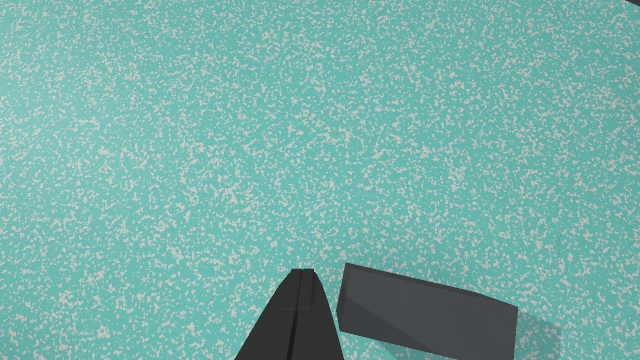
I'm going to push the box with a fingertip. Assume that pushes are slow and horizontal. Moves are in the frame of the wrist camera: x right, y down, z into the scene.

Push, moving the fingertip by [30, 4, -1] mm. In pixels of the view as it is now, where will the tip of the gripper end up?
[366, 292]

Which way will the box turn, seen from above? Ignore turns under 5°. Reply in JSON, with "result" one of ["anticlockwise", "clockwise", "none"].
{"result": "none"}
